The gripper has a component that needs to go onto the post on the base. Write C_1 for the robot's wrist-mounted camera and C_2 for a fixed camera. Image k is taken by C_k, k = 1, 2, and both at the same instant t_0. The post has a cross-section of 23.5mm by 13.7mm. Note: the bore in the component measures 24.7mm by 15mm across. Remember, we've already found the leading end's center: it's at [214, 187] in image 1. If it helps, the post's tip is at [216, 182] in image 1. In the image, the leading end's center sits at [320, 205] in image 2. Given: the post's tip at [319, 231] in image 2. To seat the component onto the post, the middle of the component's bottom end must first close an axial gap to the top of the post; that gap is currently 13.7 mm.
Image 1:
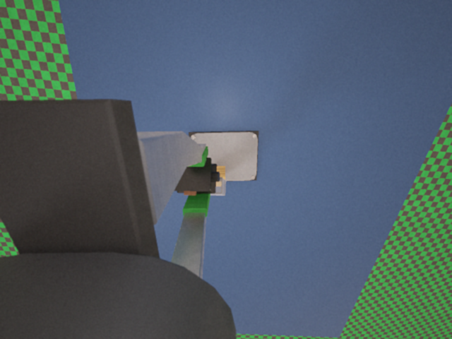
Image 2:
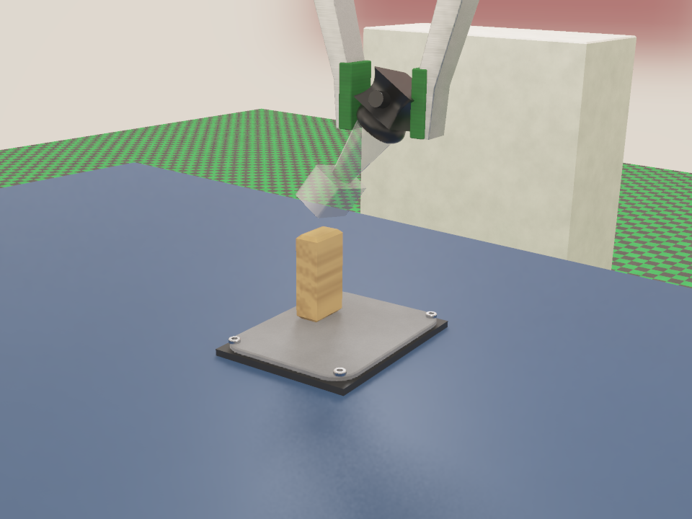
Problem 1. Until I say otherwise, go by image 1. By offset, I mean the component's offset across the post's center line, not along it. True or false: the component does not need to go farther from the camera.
True
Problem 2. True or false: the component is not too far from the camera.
False
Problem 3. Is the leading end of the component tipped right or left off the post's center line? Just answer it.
right
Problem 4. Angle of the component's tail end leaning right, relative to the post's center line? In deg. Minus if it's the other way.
-15
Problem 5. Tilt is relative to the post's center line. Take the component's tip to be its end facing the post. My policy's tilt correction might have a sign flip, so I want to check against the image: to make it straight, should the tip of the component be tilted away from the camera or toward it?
The tip should be tilted toward the camera.
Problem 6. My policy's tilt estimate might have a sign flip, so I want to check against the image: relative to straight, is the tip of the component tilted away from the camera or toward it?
The tip is tilted away from the camera.
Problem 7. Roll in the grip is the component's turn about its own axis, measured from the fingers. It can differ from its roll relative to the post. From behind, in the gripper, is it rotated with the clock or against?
against
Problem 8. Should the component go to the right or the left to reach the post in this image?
The right
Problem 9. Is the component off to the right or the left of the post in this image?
The left
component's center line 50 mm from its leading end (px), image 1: [200, 180]
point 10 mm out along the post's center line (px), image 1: [215, 185]
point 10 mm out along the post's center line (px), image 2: [319, 213]
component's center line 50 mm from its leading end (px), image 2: [374, 131]
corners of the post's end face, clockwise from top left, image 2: [301, 234], [322, 226], [337, 229], [316, 237]
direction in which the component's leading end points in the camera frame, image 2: [-0.56, 0.73, 0.40]
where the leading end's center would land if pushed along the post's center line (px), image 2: [320, 230]
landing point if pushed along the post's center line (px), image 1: [214, 183]
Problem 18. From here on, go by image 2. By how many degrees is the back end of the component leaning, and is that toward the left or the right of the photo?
33°, toward the right.
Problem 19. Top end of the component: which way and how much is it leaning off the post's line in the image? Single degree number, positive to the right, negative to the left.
33°
